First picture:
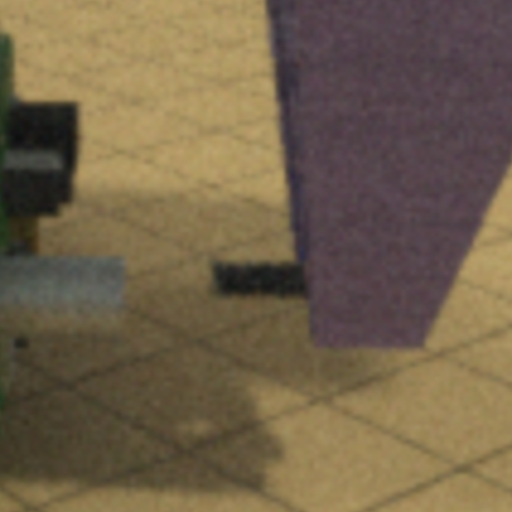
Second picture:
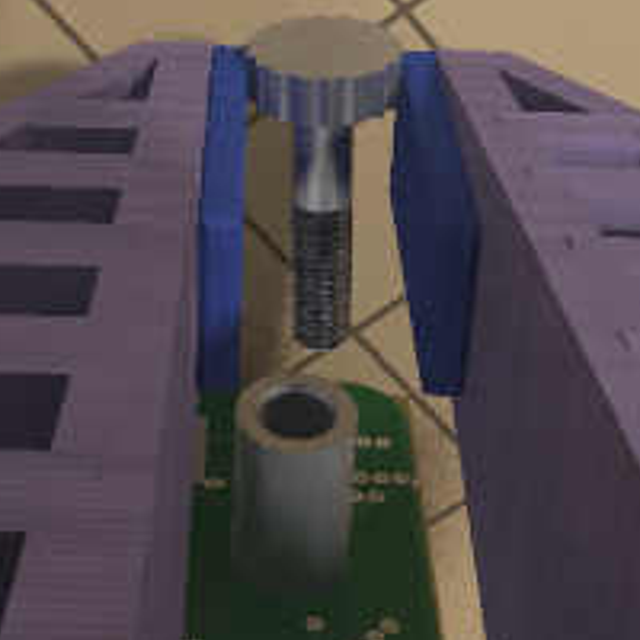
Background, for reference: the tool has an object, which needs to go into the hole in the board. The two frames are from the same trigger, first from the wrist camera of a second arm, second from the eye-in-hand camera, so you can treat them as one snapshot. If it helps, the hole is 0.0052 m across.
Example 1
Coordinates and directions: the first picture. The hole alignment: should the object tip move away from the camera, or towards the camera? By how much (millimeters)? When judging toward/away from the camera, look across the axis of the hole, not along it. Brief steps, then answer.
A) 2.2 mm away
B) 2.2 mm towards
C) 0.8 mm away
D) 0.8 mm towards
The first picture: leading end at [210, 278], hole at [123, 299]
The second picture: leading end at [320, 335], hole at [296, 411]
Let g be the gap along the axis, d the offset away from the first picture's camera, and s the offset downward in the first picture
s ≈ -2.3 mm
In the first picture it looks 8.8 mm out along the axis: 1.0 g - 0.01 d = 8.8
In the second picture it looks 1.3 mm across the axis (right is positive): -0.95 d + 0.33 s = 1.3
Solving: g = 8.8 mm, d = -2.2 mm
Answer: A
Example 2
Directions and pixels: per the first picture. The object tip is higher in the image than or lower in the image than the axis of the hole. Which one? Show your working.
Leading end at [210, 278], hole at [123, 299]
Gap along the axis ≈ 8.7 mm
Pushed straight in, it lands at [124, 276]
Its miss has a component of 23.0 px up in the image
Scale that way ≈ 9.87 px/mm
Offset = 23.0 / 9.87 = 2.3 mm
Answer: higher
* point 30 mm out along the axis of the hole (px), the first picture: [416, 307]
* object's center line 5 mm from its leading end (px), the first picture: [260, 279]
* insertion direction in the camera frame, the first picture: [-1.00, -0.03, 0.02]
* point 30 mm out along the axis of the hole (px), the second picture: [315, 23]
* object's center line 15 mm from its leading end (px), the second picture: [323, 135]
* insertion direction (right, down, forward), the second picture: [-0.03, 0.92, 0.40]
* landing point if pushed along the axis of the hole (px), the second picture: [315, 440]
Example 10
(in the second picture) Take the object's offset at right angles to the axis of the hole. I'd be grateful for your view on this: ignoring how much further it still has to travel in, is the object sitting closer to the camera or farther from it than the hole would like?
closer
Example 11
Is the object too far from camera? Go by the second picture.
No
